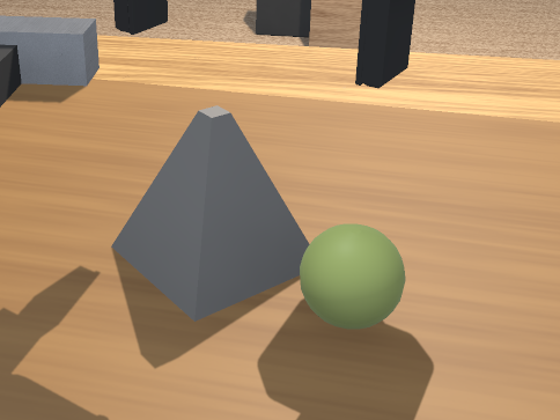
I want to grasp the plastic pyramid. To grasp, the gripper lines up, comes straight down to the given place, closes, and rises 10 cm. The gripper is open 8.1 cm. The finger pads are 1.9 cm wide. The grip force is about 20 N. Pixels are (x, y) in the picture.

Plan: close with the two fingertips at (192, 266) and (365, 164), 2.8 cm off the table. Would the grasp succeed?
No
